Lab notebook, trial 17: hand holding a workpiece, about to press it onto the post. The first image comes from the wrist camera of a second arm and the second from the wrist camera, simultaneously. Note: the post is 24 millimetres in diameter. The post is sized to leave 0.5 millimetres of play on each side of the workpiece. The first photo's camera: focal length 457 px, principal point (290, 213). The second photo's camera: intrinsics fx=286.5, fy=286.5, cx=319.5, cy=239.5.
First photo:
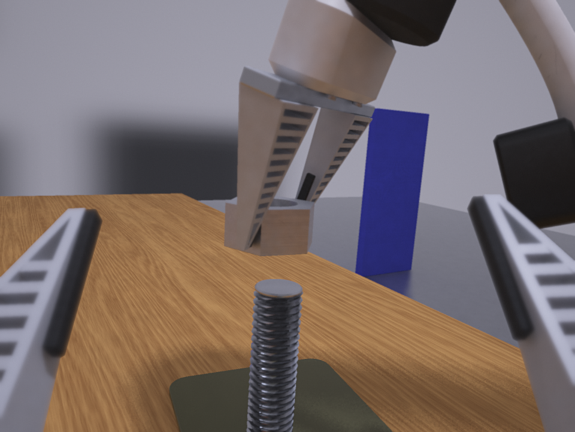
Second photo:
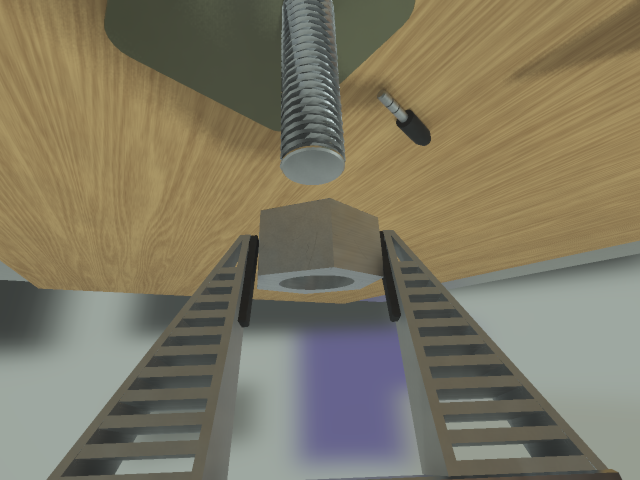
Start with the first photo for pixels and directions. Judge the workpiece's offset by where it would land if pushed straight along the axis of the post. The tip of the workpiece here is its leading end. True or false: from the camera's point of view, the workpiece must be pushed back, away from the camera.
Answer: False
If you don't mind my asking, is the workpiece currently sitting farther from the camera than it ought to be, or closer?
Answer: farther
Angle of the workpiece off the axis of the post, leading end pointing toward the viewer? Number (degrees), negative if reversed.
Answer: 0.2
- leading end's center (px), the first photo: (269, 244)
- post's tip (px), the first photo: (278, 286)
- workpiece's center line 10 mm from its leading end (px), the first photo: (270, 224)
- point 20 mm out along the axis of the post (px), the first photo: (281, 245)
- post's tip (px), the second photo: (313, 169)
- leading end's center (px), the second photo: (314, 226)
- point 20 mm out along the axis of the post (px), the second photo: (314, 220)
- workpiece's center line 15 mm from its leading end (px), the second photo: (316, 267)
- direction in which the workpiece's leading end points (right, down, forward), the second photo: [-0.04, -0.94, 0.33]
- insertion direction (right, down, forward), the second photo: [-0.04, -0.94, 0.34]
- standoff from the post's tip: 19 mm
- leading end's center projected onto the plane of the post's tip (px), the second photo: (313, 178)
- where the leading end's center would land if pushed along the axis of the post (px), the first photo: (267, 283)
